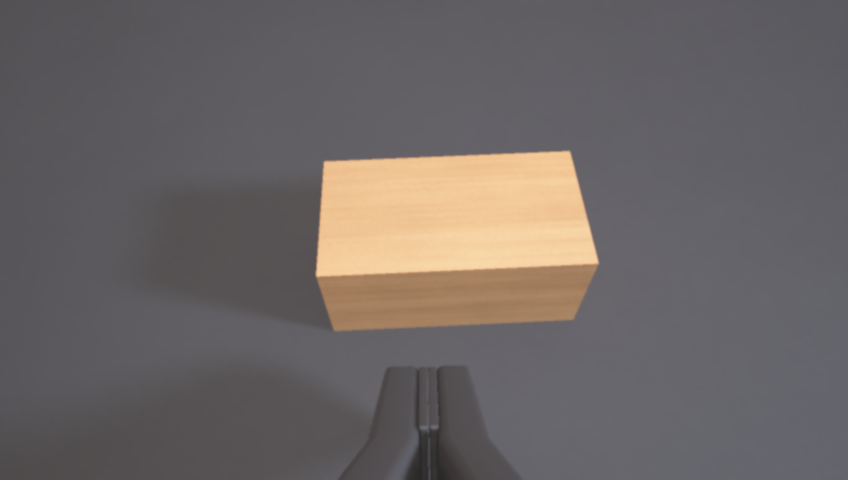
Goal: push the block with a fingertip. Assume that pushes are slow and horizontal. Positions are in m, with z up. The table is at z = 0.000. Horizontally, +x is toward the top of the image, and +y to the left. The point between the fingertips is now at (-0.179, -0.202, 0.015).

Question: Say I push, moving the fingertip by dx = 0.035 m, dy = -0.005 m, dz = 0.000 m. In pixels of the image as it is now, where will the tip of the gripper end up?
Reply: (447, 264)

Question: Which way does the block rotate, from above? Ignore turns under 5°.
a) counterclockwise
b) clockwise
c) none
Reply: c

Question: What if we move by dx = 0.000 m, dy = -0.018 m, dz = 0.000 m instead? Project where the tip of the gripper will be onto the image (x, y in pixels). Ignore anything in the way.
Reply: (511, 404)

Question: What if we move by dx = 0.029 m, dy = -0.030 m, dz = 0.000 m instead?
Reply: (554, 284)

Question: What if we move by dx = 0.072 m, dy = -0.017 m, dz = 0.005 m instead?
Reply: (489, 138)
